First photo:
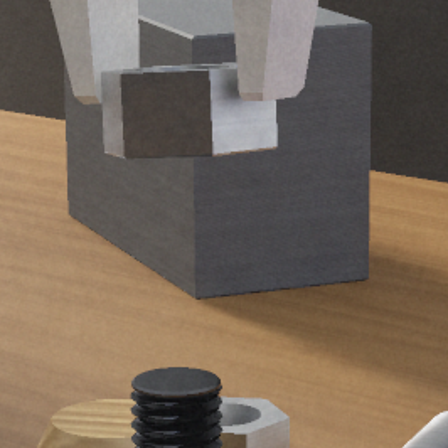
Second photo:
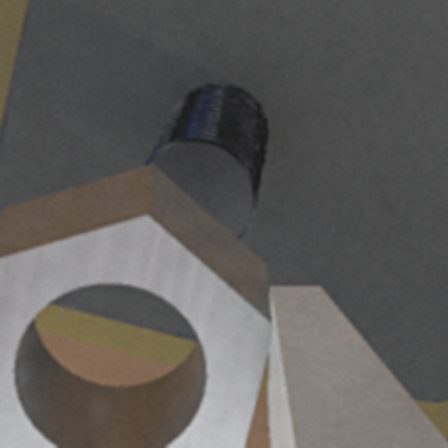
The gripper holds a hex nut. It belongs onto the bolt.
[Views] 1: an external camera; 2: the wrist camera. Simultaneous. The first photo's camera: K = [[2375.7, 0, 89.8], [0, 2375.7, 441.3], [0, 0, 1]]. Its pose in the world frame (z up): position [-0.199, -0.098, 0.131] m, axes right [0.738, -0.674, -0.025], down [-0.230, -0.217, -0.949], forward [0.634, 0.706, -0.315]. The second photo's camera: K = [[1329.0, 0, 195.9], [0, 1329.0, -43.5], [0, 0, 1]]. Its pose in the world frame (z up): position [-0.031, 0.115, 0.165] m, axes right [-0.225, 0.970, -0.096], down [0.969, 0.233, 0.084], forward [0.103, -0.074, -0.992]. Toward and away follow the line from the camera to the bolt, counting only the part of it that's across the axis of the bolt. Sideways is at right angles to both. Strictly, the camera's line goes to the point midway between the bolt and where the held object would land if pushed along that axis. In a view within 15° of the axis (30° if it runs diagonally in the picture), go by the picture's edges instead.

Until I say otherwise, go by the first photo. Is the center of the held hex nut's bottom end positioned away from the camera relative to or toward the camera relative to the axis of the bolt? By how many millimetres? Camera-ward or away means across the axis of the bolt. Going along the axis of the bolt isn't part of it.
toward, 1 mm
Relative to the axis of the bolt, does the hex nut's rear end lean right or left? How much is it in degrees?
left, 2°
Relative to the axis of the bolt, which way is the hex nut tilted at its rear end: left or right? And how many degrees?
left, 2°
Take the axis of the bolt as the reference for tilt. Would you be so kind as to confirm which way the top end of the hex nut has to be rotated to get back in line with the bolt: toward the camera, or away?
Toward
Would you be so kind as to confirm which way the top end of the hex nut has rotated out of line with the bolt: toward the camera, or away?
Away
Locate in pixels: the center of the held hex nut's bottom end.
(189, 151)
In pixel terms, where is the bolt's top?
(176, 379)
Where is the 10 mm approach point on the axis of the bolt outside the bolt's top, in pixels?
(174, 303)
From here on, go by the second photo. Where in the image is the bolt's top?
(195, 198)
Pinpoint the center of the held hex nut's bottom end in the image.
(119, 305)
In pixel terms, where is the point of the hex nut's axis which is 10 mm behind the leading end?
(110, 372)
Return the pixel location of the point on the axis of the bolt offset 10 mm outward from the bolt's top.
(183, 229)
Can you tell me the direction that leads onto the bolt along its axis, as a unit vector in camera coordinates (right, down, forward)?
[0.10, -0.08, 0.99]
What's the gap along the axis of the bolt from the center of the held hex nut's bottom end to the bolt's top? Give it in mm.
30 mm
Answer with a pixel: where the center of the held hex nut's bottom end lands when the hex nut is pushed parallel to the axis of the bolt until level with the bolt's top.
(167, 197)
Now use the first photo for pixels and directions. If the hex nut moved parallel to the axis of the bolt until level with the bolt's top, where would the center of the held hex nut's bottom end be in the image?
(192, 382)
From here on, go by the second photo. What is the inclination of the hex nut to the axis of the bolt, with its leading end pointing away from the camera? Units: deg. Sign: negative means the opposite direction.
-3
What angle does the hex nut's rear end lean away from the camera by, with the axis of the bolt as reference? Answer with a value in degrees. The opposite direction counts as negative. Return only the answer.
+3
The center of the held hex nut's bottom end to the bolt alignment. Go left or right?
right
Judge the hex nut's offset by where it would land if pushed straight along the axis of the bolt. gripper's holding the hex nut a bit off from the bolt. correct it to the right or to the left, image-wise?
to the right
